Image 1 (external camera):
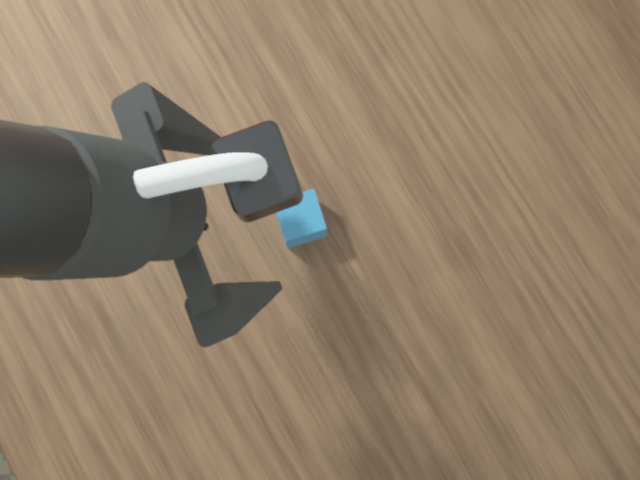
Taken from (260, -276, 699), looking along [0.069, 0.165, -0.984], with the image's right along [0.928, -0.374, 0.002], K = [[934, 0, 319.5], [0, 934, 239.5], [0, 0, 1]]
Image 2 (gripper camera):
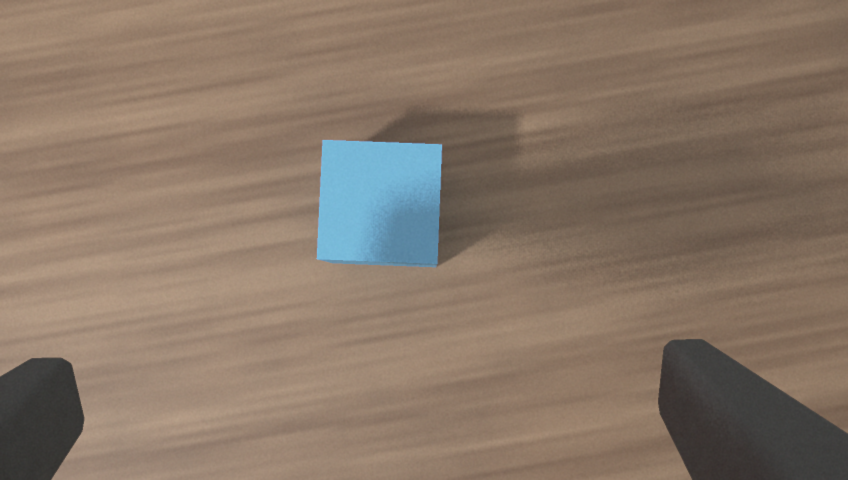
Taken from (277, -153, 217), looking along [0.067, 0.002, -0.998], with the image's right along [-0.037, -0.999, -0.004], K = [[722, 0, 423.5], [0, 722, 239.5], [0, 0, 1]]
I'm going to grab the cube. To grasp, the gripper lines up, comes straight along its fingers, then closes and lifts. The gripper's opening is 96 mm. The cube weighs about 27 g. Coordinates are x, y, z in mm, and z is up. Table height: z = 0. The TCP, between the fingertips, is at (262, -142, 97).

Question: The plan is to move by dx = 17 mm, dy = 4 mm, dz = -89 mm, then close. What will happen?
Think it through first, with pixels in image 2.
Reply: Open fingertips: (213, 289) and (544, 280)
Their height above the table: 7 mm
Way in: clear.
The fingers overlap it by 4 mm from their tips.
They meet a corner or a slope.
That's too steep for friction to hold.
Answer: It slips out as the fingers close.

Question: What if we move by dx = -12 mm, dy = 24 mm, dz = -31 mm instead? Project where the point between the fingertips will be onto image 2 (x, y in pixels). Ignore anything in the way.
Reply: (266, 428)

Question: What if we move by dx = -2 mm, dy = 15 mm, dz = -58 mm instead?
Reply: (327, 363)

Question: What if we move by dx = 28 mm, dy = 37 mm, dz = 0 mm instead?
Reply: (143, 225)
